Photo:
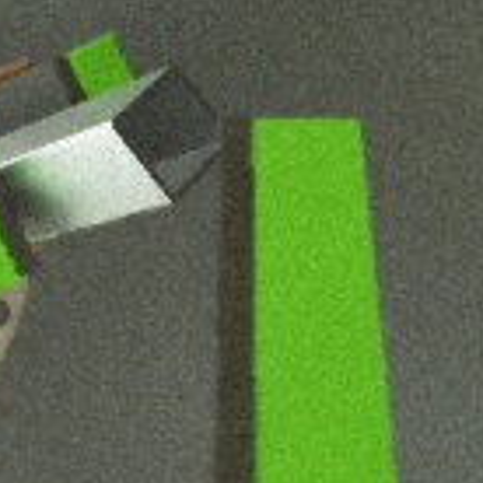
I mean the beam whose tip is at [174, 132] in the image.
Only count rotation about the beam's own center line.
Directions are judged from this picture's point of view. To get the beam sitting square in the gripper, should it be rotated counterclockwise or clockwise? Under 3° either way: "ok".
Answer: clockwise
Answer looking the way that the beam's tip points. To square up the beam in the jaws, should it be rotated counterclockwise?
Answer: yes
